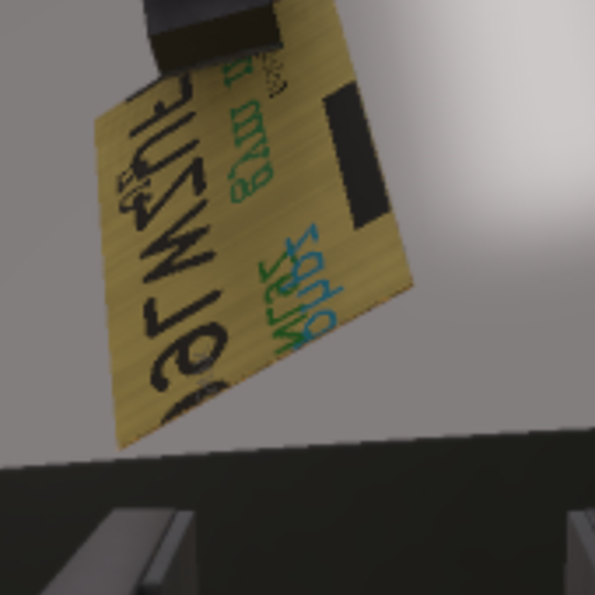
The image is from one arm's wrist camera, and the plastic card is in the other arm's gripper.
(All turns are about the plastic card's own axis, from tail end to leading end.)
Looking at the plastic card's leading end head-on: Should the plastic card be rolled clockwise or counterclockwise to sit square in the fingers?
Clockwise
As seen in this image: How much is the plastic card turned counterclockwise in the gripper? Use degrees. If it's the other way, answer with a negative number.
21.7
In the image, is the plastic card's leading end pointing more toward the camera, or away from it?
Toward
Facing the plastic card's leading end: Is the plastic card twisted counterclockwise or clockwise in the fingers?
Counterclockwise
